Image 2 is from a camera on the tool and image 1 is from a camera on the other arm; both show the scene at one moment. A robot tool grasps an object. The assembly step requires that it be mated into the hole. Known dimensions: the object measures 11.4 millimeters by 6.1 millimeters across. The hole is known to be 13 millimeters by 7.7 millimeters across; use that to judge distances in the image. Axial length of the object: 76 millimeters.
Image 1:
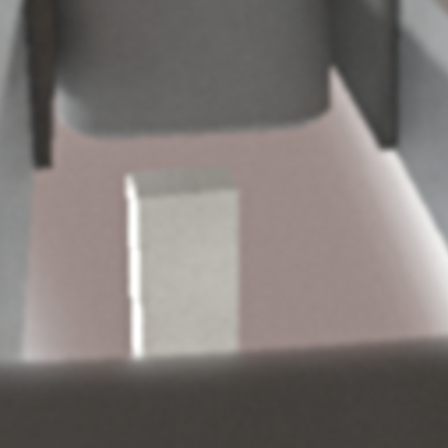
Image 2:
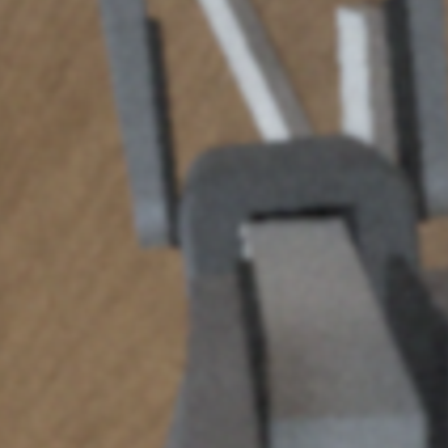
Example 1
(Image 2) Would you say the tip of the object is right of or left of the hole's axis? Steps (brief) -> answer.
Tip at (293, 247), hole at (306, 238)
Gap along the axis ≈ 8.6 mm
Pushed straight in, it lands at (289, 238)
Its miss has a component of 16.9 px left
Scale that way ≈ 8.22 px/mm
Offset = 16.9 / 8.22 = 2.1 mm
Answer: Left

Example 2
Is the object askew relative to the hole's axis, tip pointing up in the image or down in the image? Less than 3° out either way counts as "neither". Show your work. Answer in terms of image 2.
Tip at (293, 247)
50 mm back along its center line: (322, 362)
If it were straight, that would be at (320, 323)
The difference has a component of 38.9 px down in the image
At about 11.17 px/mm, that's 38.9 / 11.17 = 3.5 mm
Its tail end leans asin(3.5 / 50) = 4° that way, so its tip points up in the image
Answer: Up
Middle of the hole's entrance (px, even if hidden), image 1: (199, 107)
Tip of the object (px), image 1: (182, 181)
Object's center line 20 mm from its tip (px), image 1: (185, 331)
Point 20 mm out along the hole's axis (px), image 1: (202, 270)
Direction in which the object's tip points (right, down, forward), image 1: [-0.04, -0.95, -0.32]
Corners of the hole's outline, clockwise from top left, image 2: (250, 213), (356, 202), (362, 264), (256, 275)
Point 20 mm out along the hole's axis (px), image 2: (316, 262)
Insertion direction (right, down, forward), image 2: [0.02, -0.15, 0.99]
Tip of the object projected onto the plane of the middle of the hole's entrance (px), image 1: (181, 109)
